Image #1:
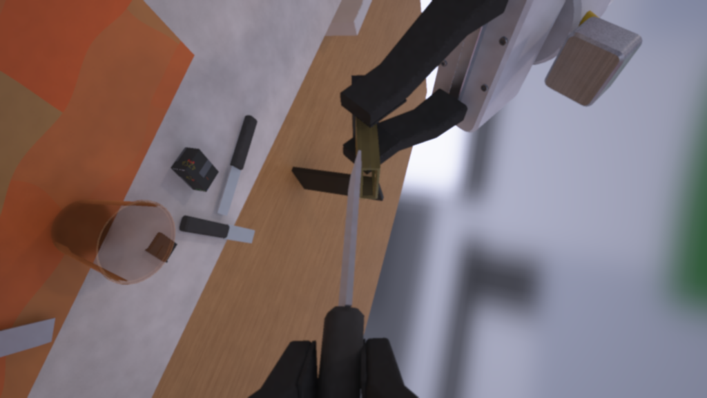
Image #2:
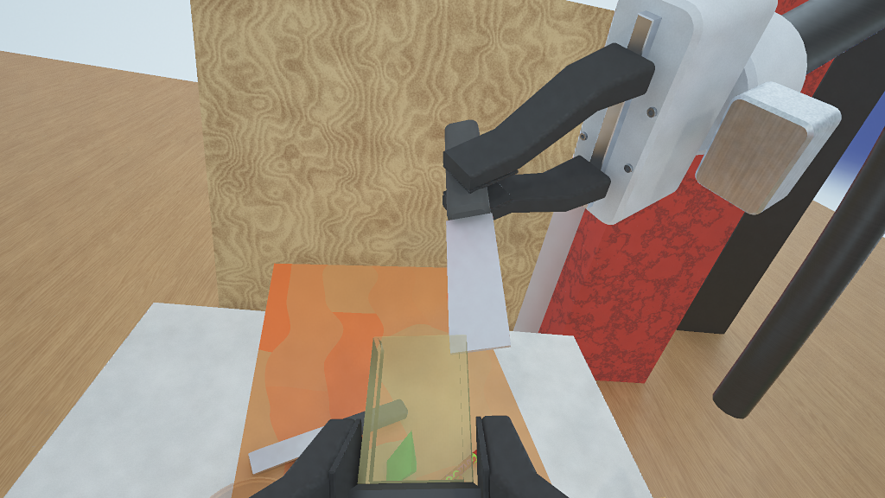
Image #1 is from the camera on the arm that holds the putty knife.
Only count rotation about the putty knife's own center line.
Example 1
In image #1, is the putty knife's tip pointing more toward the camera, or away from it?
Away

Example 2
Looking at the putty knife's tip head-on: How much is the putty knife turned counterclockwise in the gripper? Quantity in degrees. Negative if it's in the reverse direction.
12.8
